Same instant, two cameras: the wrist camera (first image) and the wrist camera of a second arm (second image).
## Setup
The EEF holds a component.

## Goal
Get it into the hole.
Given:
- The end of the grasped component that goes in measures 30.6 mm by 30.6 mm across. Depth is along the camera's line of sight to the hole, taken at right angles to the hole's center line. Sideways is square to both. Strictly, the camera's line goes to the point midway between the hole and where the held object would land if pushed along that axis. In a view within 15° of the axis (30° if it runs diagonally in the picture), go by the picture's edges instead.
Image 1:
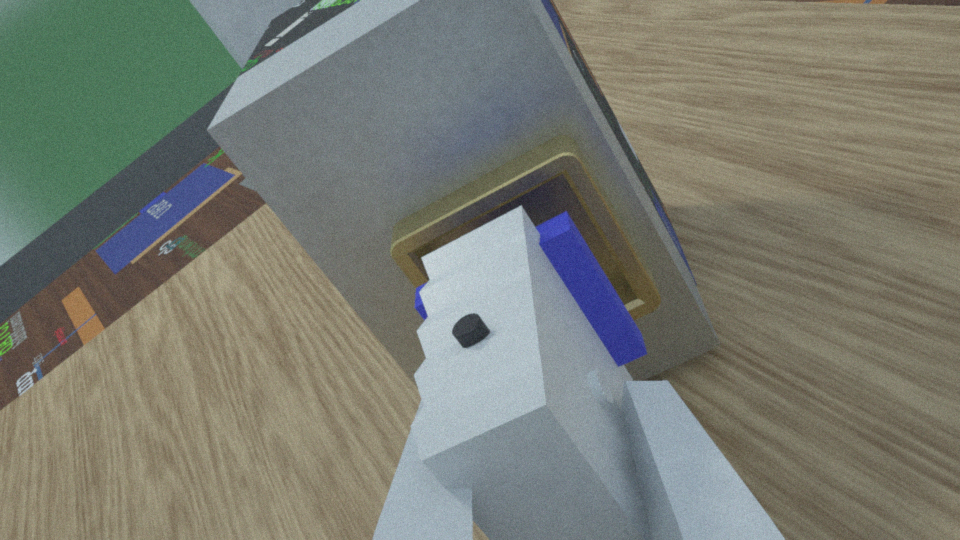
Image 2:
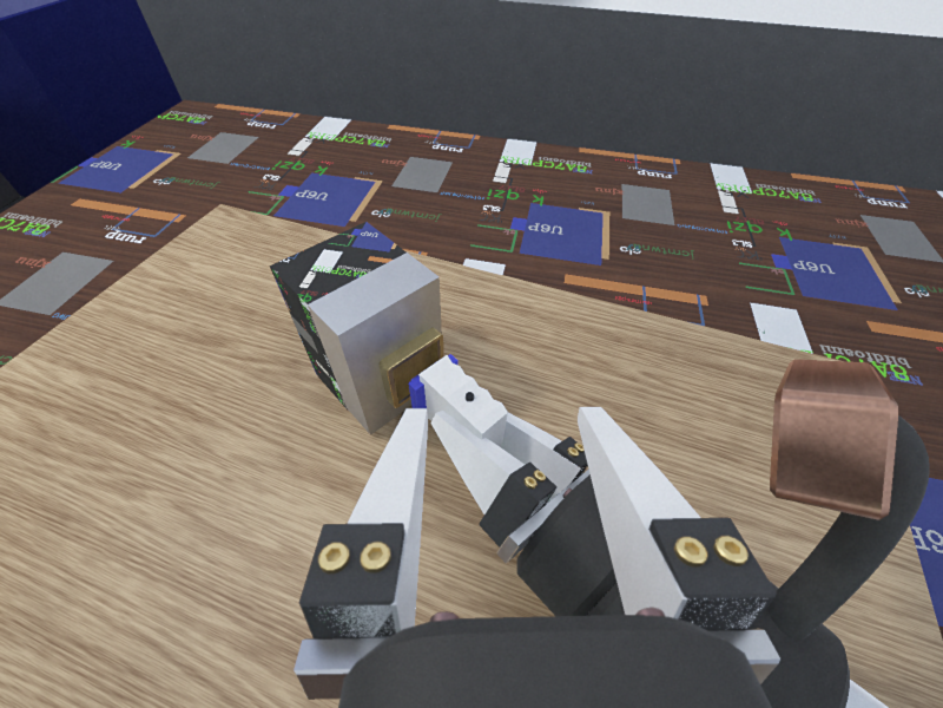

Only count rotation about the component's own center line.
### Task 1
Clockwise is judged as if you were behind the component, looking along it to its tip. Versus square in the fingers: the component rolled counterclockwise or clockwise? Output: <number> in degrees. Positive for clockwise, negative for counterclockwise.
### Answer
-31
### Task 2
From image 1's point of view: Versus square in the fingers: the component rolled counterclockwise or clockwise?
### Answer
counterclockwise
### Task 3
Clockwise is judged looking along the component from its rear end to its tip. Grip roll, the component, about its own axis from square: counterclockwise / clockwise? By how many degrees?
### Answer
counterclockwise, 31°
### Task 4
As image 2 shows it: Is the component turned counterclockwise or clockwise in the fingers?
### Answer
counterclockwise
